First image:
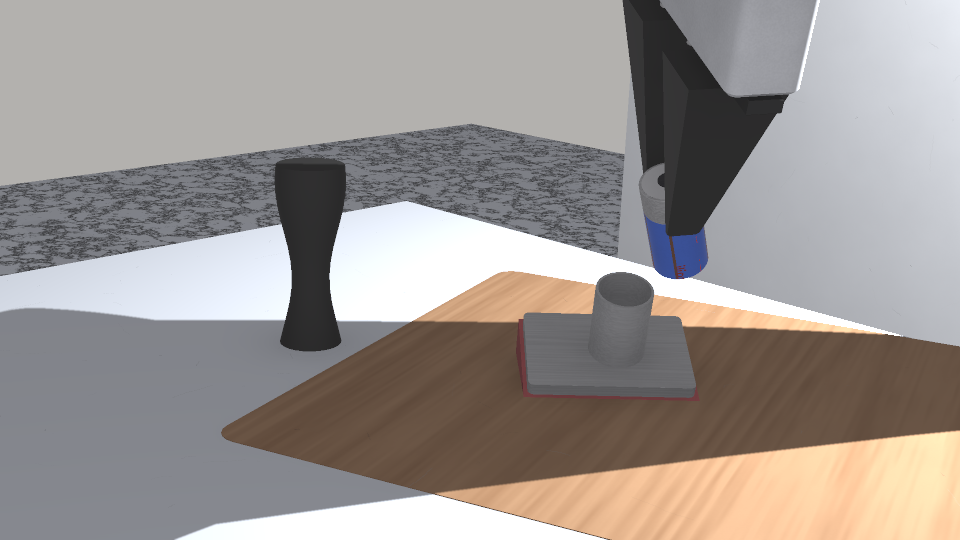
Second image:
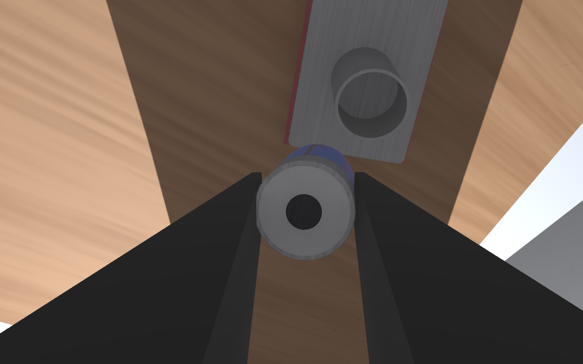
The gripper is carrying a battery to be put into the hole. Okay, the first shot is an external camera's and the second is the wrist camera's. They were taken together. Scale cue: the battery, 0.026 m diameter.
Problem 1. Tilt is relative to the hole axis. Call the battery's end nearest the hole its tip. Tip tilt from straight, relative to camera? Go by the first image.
10.9° away from the camera.
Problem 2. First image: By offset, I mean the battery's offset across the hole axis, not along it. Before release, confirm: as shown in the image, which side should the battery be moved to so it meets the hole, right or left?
Left
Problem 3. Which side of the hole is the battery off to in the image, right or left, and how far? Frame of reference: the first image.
Right, 24 mm
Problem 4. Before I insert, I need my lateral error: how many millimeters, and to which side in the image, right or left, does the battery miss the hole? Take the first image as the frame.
24 mm, right
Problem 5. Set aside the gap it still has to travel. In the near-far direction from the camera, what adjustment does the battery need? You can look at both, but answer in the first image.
Move it farther from the camera.
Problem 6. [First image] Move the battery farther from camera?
Yes
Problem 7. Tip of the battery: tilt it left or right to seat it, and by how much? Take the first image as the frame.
Left by 13.5°
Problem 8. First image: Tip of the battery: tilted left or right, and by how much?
Right by 13.5°
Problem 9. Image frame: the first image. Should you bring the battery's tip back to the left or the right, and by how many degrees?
The left, 13.5°
